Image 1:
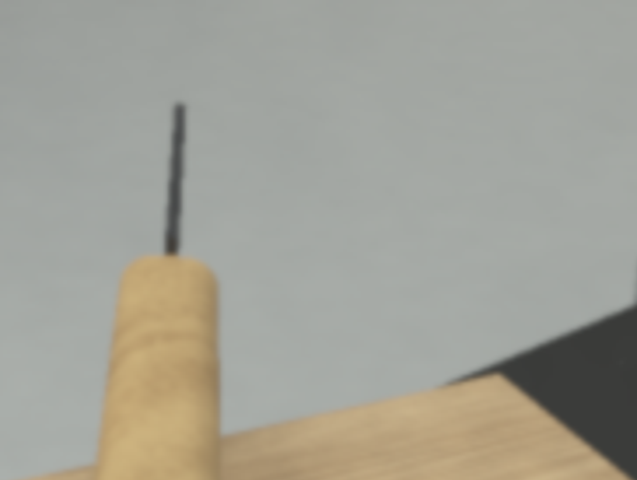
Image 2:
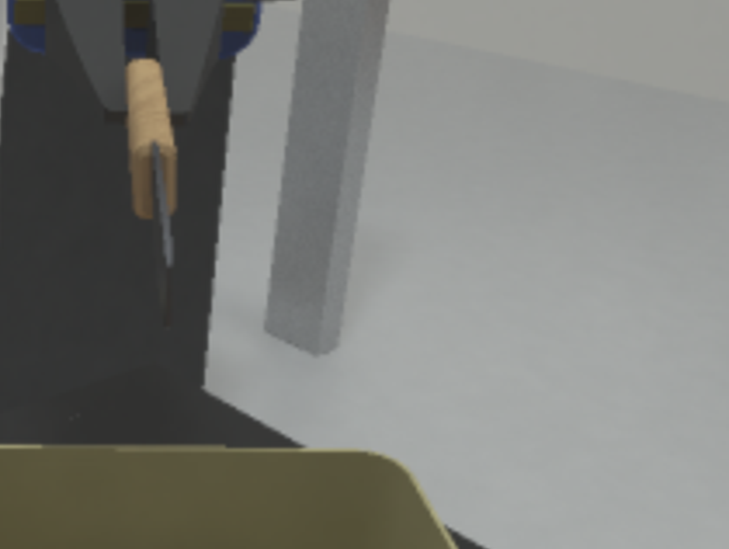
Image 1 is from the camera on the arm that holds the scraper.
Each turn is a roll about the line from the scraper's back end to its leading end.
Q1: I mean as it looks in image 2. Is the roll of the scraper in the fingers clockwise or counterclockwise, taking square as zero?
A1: Counterclockwise

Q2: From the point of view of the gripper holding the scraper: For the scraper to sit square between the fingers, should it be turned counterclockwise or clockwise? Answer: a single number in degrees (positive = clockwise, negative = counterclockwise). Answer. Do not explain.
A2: -4.3

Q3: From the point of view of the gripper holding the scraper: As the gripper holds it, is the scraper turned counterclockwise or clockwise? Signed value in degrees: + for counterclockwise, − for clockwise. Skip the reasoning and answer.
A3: -4.3

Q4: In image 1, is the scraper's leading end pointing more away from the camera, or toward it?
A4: Away

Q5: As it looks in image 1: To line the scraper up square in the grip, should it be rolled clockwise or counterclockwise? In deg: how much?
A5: Counterclockwise, 4.3°
